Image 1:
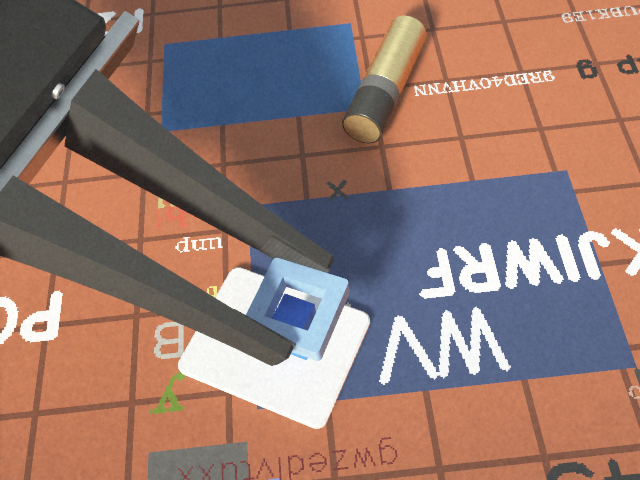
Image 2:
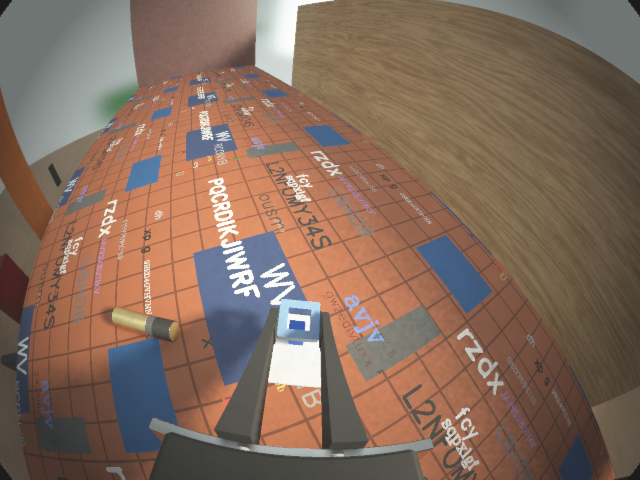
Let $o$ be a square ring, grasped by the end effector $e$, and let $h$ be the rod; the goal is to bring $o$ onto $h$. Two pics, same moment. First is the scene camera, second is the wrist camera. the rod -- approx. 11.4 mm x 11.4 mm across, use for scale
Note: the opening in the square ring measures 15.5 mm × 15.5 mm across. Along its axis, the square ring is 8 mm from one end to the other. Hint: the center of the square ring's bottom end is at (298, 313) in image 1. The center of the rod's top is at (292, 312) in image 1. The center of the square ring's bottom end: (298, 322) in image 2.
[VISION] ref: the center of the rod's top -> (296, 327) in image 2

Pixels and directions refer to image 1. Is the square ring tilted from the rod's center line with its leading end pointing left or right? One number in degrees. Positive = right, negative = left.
2
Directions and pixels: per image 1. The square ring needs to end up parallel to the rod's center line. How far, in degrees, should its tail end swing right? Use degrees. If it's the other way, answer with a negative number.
2
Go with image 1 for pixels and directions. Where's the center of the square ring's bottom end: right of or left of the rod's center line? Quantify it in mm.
1.8 mm right
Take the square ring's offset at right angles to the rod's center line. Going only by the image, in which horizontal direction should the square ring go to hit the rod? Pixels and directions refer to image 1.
Leftward
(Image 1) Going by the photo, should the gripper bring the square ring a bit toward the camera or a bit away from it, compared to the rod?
A bit away from the camera, 2.3 mm.
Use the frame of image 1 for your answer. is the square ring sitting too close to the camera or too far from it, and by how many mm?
too close to the camera, 2.3 mm
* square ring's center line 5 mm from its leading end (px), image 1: (296, 306)
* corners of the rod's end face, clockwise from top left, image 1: (284, 293), (314, 304), (300, 332), (270, 320)
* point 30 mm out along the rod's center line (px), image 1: (283, 268)
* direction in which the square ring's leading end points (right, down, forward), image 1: [0.10, 0.52, 0.85]
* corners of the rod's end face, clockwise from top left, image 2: (289, 319), (305, 321), (304, 336), (287, 334)
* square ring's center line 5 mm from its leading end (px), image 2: (299, 320)
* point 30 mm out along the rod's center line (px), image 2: (298, 310)
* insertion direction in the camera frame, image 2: [-0.10, 0.66, 0.75]
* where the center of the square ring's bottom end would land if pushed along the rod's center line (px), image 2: (298, 324)
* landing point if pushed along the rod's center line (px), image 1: (299, 317)
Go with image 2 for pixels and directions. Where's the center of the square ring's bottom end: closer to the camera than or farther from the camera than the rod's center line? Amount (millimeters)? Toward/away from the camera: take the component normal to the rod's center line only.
2.8 mm farther
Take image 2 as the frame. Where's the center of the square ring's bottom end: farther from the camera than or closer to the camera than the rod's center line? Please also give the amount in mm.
2.8 mm farther
